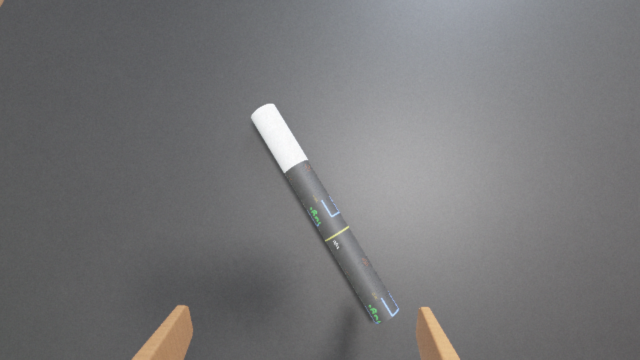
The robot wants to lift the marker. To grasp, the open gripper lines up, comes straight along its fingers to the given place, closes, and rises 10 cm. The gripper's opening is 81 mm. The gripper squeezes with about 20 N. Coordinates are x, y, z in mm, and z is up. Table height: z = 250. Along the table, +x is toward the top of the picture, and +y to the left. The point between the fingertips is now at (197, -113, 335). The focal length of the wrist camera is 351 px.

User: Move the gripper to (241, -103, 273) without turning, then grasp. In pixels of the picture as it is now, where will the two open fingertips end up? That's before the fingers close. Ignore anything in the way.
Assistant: (219, 203) and (366, 202)

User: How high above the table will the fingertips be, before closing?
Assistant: 23 mm

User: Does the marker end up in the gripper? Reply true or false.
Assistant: false

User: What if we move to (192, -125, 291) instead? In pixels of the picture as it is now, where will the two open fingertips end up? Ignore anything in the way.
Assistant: (249, 303) and (418, 304)

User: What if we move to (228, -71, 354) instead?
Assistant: (40, 230) and (291, 231)

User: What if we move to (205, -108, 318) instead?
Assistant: (194, 286) and (392, 287)

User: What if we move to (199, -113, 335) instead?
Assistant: (191, 312) and (416, 314)

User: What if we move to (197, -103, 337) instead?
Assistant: (160, 319) and (388, 321)

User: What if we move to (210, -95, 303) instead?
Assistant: (181, 268) and (358, 269)

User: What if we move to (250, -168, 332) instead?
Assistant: (341, 171) and (556, 170)
